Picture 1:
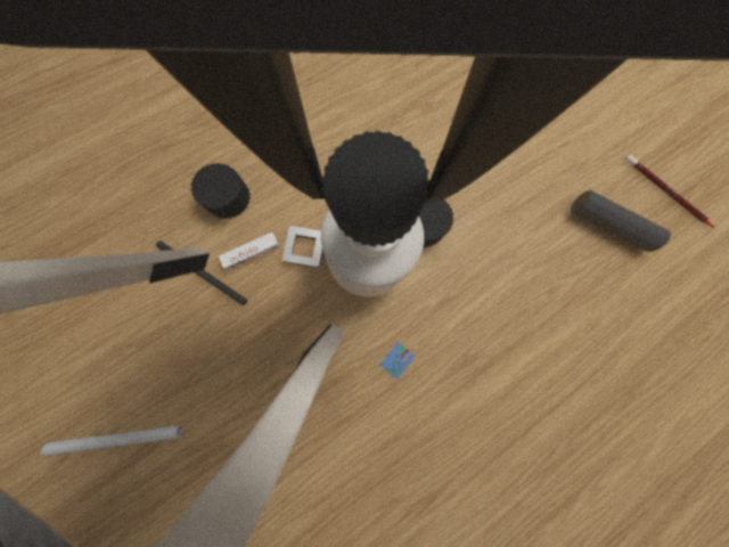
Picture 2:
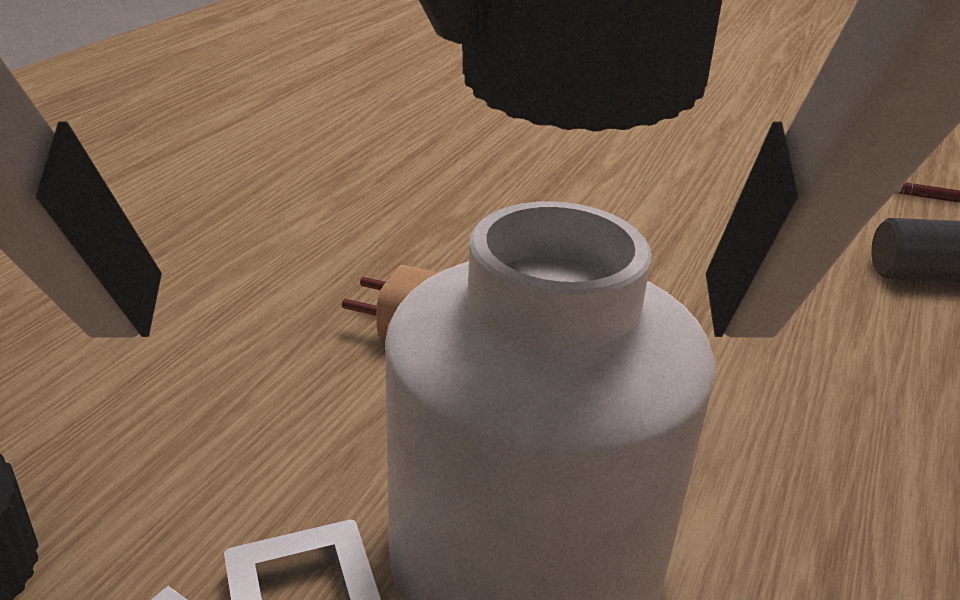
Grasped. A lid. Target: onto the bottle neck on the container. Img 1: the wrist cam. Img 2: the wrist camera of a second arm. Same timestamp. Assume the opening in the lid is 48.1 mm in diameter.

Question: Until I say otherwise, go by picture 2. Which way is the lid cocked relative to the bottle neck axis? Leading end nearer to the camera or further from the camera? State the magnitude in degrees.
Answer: 6 degrees further
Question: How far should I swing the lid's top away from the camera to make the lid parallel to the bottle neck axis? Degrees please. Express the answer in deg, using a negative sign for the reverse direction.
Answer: 6
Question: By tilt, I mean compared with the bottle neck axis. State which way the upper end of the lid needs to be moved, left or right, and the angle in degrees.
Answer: Right, 2 degrees
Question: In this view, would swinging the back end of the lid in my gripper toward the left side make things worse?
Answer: Yes
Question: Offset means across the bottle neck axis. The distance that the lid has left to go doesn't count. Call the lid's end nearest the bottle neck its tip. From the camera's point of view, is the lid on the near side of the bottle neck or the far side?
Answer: The near side.
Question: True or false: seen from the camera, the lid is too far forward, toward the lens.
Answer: True
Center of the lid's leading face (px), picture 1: [375, 203]
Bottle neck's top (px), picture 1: [375, 222]
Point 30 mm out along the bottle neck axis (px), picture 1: [378, 205]
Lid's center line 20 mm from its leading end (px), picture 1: [375, 189]
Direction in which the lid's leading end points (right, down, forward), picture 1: [0.05, 0.12, 0.99]
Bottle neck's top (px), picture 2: [560, 241]
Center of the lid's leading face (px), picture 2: [583, 72]
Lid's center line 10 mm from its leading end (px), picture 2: [587, 28]
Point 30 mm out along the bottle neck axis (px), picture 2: [572, 132]
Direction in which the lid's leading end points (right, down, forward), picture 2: [0.00, 0.77, 0.63]
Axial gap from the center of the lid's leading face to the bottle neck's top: 47.0 mm
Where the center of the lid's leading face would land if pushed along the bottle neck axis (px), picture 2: [562, 255]
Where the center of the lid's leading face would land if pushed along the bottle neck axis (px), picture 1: [371, 229]
